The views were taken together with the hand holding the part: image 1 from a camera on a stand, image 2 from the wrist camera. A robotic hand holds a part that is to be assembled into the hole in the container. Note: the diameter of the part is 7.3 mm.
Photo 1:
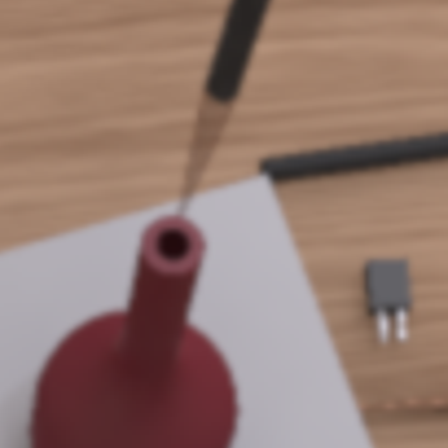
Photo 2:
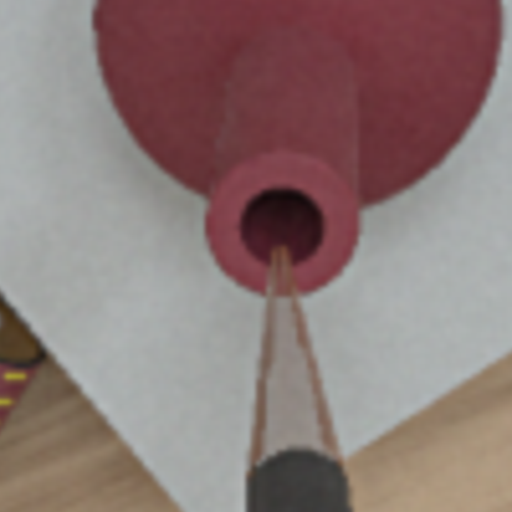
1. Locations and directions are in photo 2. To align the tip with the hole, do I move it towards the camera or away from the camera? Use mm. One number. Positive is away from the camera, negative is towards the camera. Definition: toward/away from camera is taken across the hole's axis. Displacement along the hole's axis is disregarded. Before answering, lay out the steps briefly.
Photo 2: tip at (279, 253), hole at (282, 227)
Photo 1: tip at (180, 213), hole at (173, 244)
Let g be the gap along the axis, d the offset away from photo 2's camera, and s the offset to the right in photo 2
s ≈ -0.1 mm
In photo 2 it looks 2.4 mm out along the axis: 0.3 g + 0.95 d = 2.4
In photo 1 it looks 6.7 mm out along the axis: 0.47 g - 0.87 d - 0.14 s = 6.7
Solving: g = 11.9 mm, d = -1.2 mm
Final answer: 1.2
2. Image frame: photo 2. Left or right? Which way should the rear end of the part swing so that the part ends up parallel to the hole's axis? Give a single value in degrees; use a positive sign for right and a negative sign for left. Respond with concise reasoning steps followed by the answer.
Tip at (279, 253)
50 mm back along its center line: (295, 471)
If it were straight, that would be at (263, 471)
The difference has a component of 32.6 px right
At about 14.12 px/mm, that's 32.6 / 14.12 = 2.3 mm
Its rear end leans asin(2.3 / 50) = 3° that way, so its tip points left
Final answer: -3
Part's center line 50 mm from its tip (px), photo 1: (218, 97)
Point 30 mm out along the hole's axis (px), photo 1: (188, 177)
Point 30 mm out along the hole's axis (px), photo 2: (274, 334)
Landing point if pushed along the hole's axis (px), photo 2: (282, 214)
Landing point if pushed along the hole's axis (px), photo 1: (174, 239)
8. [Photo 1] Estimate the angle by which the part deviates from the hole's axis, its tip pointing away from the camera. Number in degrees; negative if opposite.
0
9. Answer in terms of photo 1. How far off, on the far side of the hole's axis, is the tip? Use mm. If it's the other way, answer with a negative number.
1.2
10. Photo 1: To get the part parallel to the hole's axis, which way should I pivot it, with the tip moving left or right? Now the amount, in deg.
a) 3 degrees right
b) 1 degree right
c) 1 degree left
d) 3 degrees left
a
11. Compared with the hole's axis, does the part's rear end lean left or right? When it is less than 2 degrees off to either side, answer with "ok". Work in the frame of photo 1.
Right
